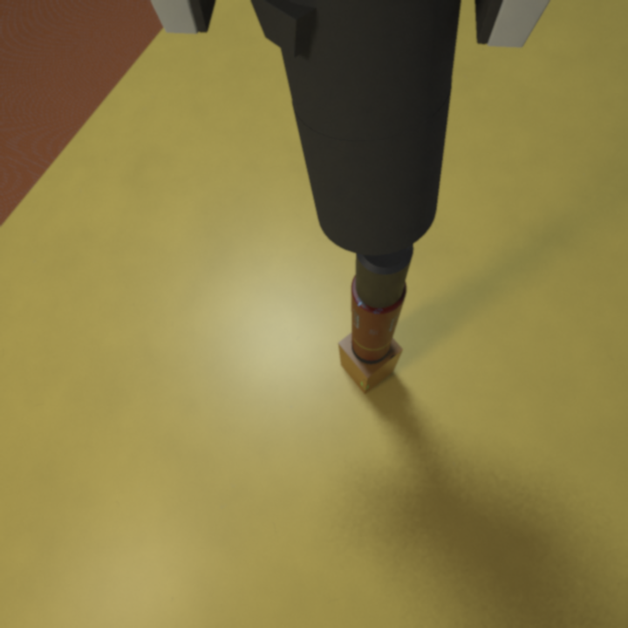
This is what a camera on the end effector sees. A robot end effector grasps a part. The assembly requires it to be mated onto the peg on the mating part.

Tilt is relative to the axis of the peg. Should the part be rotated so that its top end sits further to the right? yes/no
yes

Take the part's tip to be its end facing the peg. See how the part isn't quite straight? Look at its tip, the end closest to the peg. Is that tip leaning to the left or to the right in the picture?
Right

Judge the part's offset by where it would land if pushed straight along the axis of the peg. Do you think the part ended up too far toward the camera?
Yes

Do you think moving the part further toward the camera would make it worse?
Yes

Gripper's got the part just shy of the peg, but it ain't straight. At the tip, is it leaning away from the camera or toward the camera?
Toward

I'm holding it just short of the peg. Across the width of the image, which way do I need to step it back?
To the right.

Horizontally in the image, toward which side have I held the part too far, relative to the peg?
The left.
